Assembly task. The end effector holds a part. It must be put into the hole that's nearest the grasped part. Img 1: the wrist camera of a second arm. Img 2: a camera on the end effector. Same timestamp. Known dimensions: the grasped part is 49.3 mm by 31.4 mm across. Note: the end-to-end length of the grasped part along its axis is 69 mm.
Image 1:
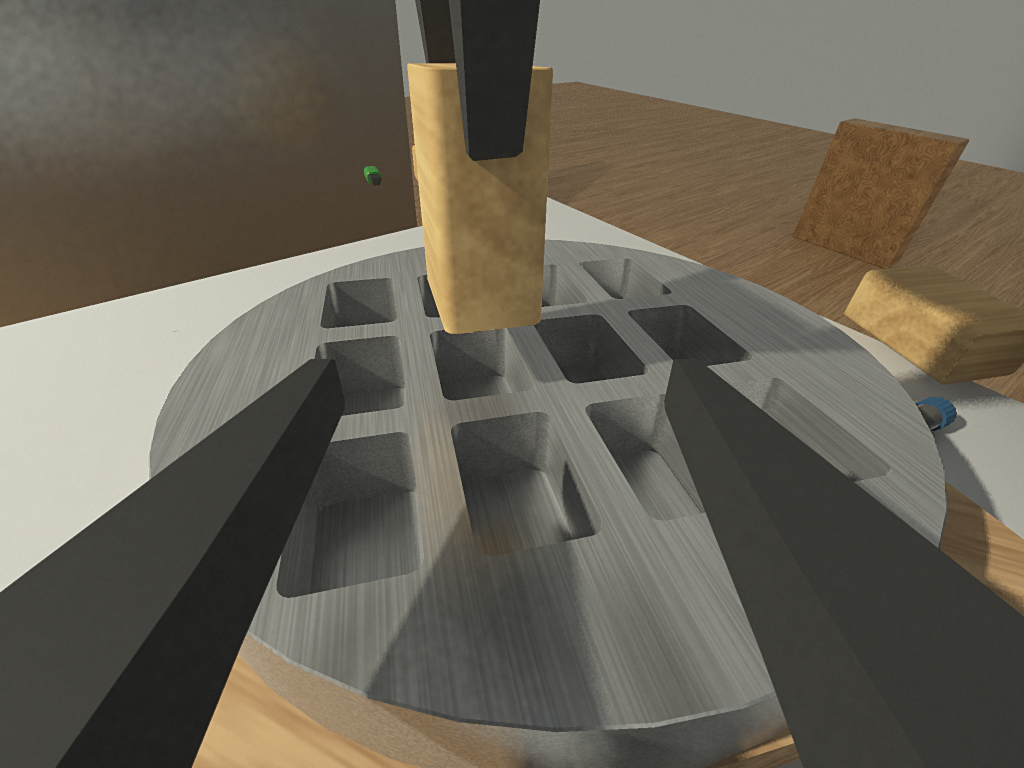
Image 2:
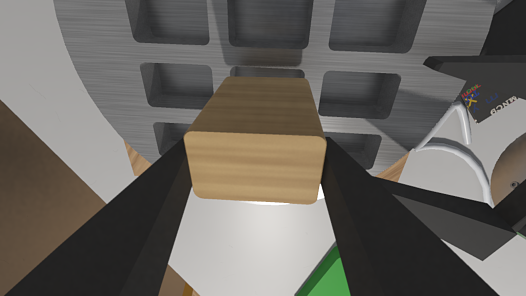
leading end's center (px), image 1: [479, 297]
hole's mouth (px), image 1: [477, 357]
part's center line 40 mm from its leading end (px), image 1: [475, 177]
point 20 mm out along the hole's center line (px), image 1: [476, 310]
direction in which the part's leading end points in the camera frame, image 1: [-0.01, 0.82, 0.57]
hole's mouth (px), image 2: [266, 91]
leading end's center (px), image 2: [265, 103]
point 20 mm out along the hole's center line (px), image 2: [264, 101]
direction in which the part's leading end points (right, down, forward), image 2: [0.08, -0.52, 0.85]
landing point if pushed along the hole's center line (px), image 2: [267, 89]
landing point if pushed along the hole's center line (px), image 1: [481, 358]

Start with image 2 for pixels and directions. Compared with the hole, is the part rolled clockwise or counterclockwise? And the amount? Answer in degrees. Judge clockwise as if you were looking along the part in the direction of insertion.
counterclockwise, 1°

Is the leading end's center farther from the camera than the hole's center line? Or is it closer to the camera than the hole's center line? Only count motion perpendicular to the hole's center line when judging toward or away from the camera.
closer

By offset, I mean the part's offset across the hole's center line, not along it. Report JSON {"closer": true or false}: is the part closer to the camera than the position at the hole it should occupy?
{"closer": true}
